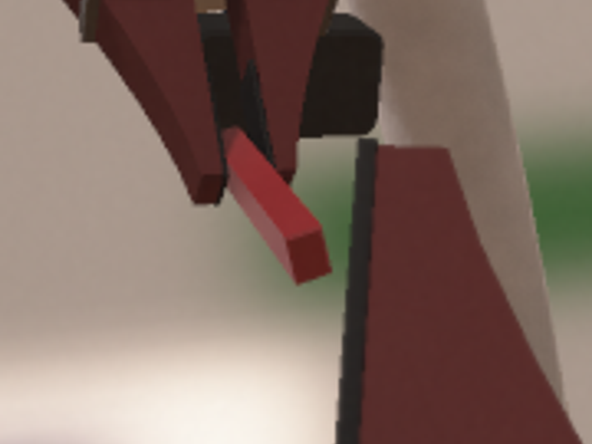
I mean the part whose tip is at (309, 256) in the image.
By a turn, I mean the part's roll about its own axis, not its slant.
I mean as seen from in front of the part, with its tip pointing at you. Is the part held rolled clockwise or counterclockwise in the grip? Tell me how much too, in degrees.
14.7° counterclockwise

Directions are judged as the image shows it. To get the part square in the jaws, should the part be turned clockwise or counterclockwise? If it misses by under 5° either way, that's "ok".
Clockwise
